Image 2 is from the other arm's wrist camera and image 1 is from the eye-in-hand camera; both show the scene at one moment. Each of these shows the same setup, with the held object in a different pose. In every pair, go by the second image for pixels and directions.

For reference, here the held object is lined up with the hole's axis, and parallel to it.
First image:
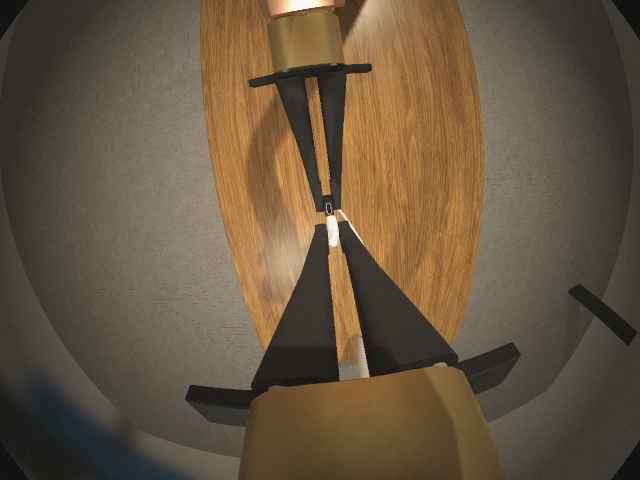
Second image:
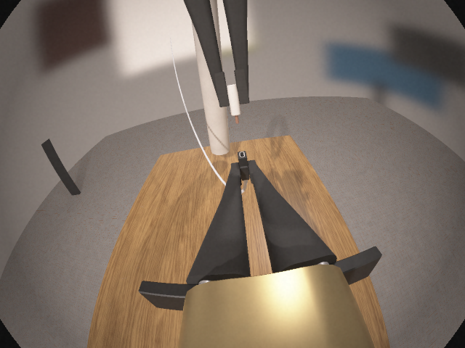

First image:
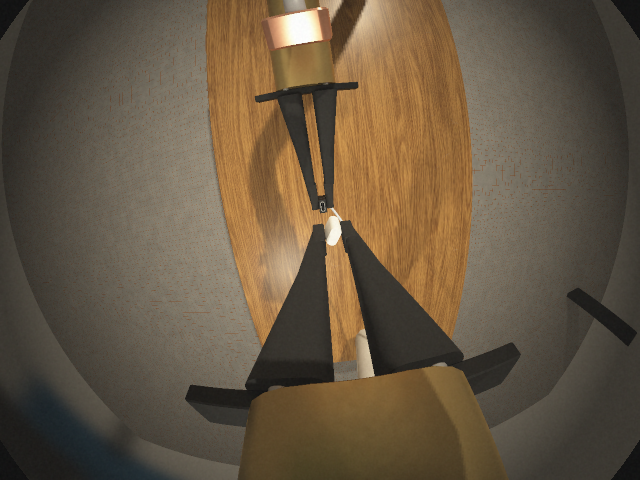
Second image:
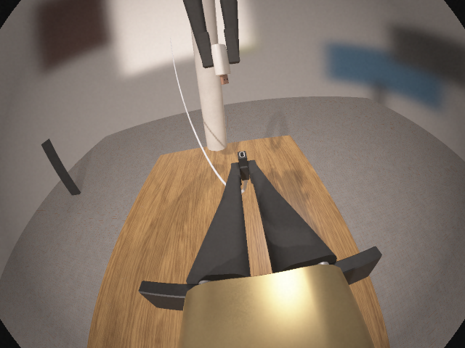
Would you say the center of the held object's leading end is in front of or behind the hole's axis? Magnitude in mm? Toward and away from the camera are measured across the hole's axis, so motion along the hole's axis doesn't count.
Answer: in front, 4.0 mm

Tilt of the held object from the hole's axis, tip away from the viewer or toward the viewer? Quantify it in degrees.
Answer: toward, 1°

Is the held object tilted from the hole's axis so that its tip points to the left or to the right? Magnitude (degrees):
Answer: 0°
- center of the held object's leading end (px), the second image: (225, 84)
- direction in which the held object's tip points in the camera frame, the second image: [0.15, 0.83, 0.53]
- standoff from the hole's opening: 60.9 mm

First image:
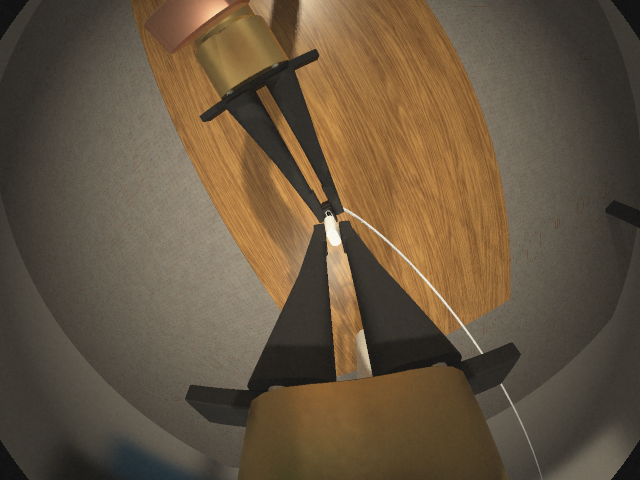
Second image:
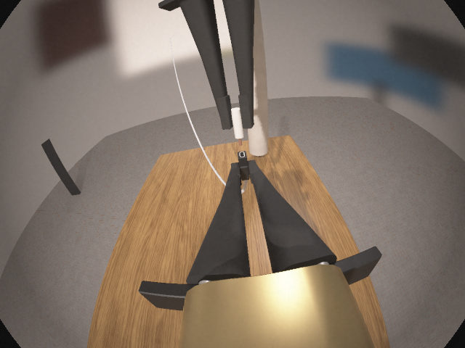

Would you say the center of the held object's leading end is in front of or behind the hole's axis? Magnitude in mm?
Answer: 0.0 mm

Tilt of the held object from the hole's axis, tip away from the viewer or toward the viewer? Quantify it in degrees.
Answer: 0°

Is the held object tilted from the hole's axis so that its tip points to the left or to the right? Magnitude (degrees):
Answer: 0°
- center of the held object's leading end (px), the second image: (240, 143)
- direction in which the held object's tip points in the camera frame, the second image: [0.15, 0.83, 0.53]
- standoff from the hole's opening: 9.9 mm

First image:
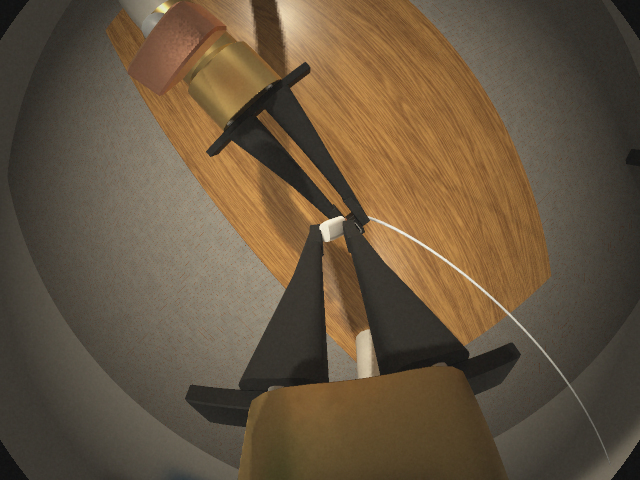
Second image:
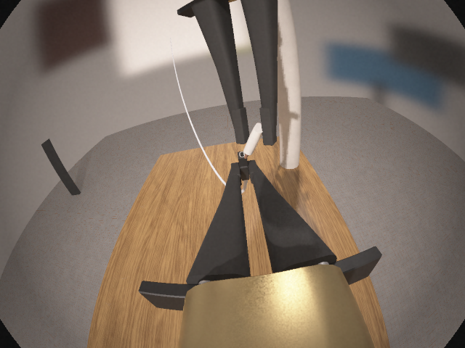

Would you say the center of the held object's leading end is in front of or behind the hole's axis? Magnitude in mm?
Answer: in front, 8.3 mm

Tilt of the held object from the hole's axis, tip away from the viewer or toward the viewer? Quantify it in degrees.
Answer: away, 22°

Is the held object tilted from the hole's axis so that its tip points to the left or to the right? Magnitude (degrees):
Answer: left, 22°
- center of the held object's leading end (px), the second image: (246, 155)
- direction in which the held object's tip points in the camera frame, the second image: [-0.23, 0.57, 0.79]
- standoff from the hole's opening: 2.6 mm

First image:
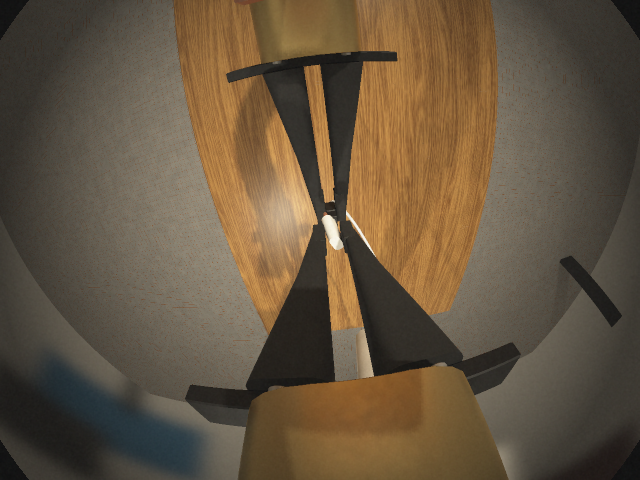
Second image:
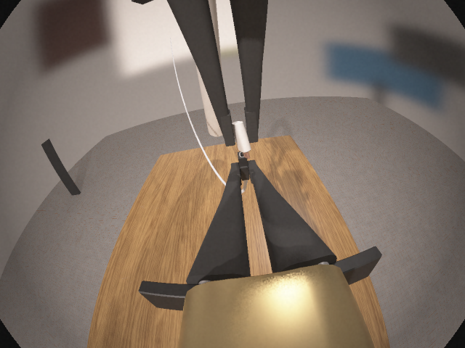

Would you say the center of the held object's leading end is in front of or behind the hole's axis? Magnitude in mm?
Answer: in front, 8.3 mm

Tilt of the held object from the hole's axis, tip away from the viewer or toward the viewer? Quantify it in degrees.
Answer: toward, 4°

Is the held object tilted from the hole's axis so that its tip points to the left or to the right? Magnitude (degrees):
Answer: right, 8°
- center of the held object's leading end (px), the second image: (247, 157)
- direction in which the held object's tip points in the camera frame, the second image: [0.29, 0.84, 0.46]
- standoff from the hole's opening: 0.8 mm

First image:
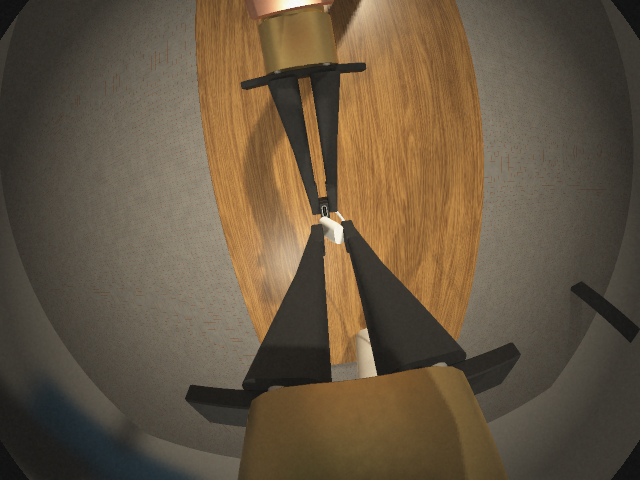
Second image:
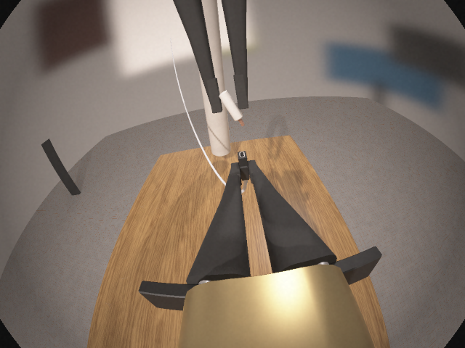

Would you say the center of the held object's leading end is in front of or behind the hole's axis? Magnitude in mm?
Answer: behind, 0.2 mm

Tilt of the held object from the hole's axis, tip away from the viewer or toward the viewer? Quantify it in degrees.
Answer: away, 3°

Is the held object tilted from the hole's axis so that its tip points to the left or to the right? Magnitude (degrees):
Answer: right, 23°
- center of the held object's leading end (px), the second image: (242, 124)
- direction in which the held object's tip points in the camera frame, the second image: [0.52, 0.69, 0.51]
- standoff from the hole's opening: 26.6 mm
